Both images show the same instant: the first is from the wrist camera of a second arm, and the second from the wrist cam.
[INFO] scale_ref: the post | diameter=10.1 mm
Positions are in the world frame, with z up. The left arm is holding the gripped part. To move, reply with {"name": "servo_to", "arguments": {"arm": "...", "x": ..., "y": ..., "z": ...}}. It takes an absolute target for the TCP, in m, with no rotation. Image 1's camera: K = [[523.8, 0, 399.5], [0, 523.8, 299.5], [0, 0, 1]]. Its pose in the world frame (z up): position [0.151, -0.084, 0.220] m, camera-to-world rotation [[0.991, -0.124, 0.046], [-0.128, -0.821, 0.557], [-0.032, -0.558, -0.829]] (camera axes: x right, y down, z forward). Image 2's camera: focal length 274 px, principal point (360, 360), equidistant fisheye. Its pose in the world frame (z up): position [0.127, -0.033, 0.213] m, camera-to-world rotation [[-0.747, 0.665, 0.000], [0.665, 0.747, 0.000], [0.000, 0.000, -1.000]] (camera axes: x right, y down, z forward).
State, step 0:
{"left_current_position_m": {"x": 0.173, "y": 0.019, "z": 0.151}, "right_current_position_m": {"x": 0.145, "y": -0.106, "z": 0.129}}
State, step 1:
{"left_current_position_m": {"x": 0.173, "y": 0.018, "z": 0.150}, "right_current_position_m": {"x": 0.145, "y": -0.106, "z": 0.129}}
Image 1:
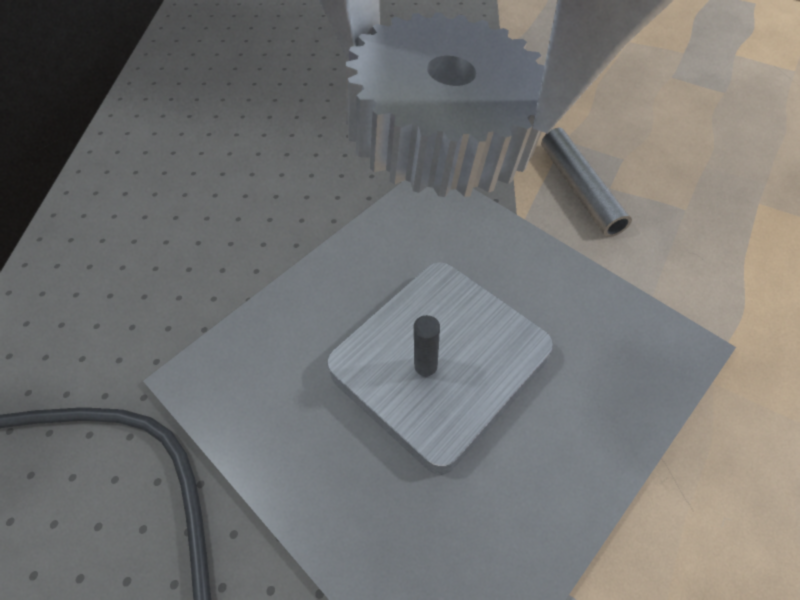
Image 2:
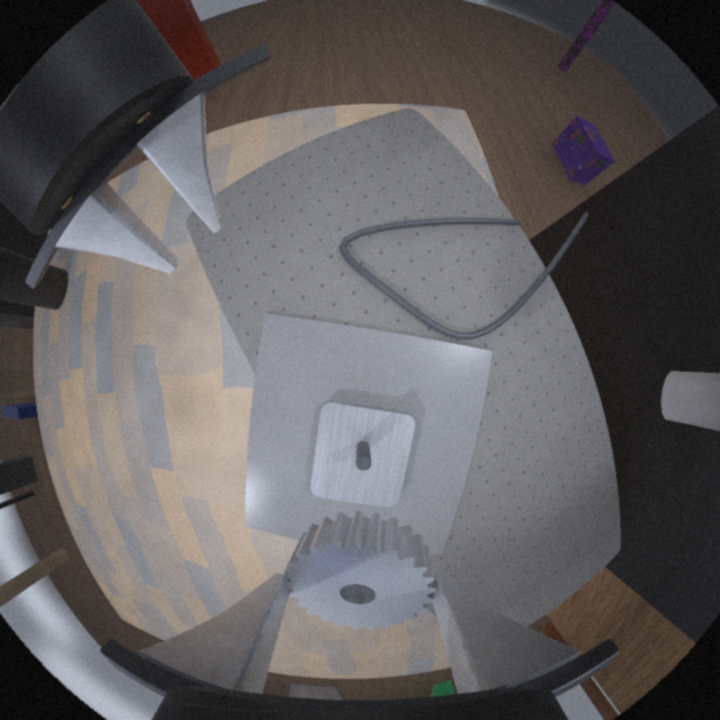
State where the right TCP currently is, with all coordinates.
{"x": 0.145, "y": -0.106, "z": 0.129}
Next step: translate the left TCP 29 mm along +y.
{"name": "servo_to", "arguments": {"arm": "left", "x": 0.173, "y": 0.047, "z": 0.150}}
